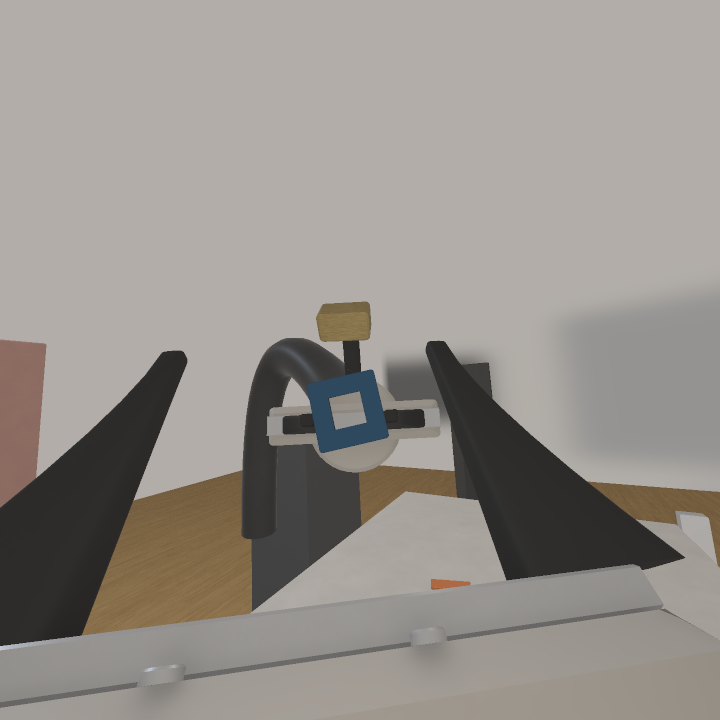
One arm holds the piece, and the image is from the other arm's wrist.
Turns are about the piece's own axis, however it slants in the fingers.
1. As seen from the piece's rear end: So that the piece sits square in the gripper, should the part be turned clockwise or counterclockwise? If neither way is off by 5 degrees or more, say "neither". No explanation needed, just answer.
counterclockwise

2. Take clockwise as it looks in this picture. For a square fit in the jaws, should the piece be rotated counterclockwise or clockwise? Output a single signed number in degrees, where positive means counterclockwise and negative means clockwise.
-10
